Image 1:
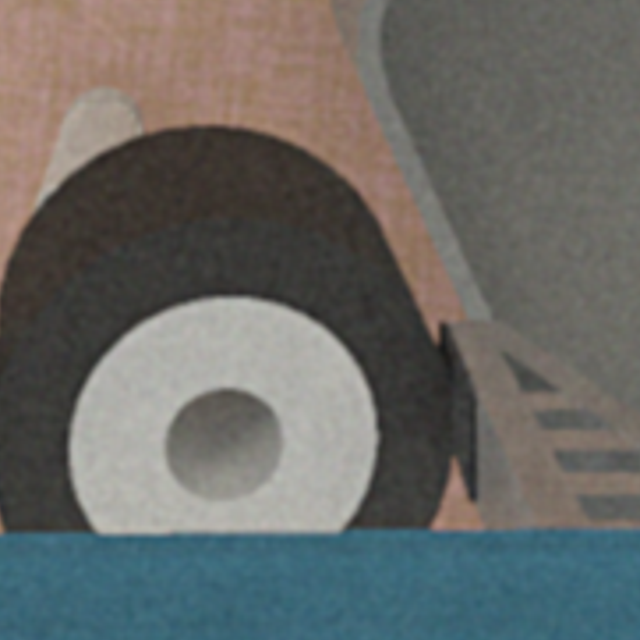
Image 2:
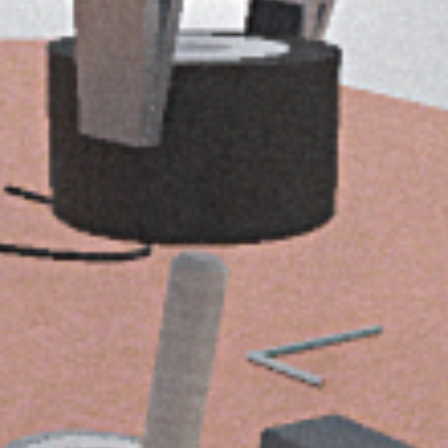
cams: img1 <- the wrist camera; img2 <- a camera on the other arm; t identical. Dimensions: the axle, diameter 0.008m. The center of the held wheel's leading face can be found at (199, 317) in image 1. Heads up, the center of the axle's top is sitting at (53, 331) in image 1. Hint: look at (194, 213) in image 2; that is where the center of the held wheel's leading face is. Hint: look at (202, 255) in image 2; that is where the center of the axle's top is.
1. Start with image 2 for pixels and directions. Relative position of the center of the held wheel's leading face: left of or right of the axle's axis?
Left
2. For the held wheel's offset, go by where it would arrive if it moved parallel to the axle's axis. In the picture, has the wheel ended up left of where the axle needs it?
Yes
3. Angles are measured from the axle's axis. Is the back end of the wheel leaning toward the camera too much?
Yes
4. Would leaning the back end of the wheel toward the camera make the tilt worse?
Yes
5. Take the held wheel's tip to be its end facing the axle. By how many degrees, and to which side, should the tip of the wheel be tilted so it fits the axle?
9° to the left
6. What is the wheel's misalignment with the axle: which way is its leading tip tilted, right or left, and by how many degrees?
Right, 9 degrees
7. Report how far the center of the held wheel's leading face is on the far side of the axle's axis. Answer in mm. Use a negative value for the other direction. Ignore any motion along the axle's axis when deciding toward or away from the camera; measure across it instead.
-14
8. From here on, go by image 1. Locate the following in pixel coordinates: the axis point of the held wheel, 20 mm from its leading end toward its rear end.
(223, 441)
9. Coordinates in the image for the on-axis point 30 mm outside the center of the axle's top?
(18, 471)
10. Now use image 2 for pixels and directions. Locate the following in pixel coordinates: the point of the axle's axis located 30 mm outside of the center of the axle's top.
(239, 30)
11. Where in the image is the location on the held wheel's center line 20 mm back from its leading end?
(194, 50)
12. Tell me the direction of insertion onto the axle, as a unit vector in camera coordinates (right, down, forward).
[-0.18, 0.94, 0.30]
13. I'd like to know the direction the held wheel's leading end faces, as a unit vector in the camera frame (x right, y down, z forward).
[-0.02, 0.94, 0.34]
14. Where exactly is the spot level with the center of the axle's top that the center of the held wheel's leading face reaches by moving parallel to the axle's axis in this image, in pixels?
(183, 277)
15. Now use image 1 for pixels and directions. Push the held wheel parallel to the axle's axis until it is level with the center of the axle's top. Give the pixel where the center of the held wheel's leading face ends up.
(200, 287)
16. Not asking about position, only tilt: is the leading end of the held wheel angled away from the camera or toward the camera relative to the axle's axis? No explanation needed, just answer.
Toward
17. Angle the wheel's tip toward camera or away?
away
